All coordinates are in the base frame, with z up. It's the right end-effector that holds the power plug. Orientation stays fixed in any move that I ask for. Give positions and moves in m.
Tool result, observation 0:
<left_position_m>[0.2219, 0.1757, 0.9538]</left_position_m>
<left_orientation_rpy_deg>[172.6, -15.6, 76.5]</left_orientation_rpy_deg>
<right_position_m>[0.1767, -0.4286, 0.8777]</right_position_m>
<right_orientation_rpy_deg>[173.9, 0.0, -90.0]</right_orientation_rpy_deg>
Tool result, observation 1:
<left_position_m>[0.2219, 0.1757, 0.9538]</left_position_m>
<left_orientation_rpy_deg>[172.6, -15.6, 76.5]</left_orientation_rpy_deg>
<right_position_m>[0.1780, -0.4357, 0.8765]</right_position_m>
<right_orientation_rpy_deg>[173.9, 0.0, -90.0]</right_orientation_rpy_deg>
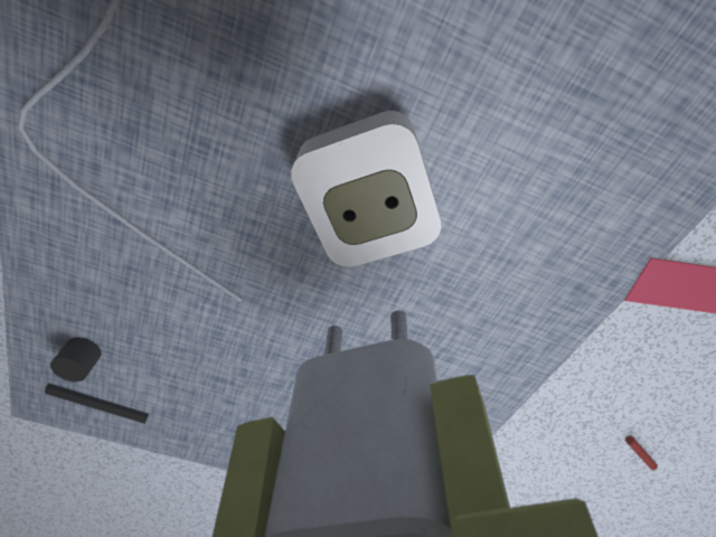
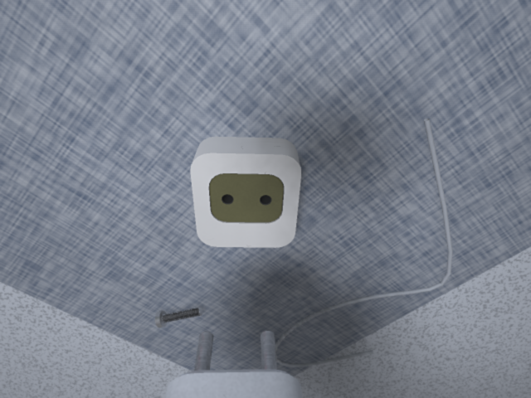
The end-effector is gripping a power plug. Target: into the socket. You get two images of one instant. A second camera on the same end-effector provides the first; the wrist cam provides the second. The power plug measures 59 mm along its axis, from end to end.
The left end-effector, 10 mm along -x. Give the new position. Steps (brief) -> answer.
Now at [0.2219, 0.1757, 0.9538]
Move by [-0.0100, 0.0000, 0.0000]
x: 0.2219 - 0.0100 = 0.2119
y: 0.1757 + 0.0000 = 0.1757
z: 0.9538 + 0.0000 = 0.9538
Answer: [0.2119, 0.1757, 0.9538]
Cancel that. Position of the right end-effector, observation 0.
[0.1767, -0.4286, 0.8777]
